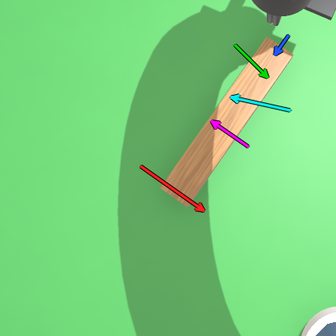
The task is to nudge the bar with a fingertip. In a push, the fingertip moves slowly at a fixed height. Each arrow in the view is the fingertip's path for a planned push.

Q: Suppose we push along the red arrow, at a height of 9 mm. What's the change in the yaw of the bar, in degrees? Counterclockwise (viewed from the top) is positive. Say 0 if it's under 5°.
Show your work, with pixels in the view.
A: The push goes from (141, 166) to (203, 210).
In the view, it goes mostly right.
The center of mass is at (227, 121).
The push's line passes below the center of mass.
Pushing right, below the center of mass, turns it counterclockwise.
Answer: 24
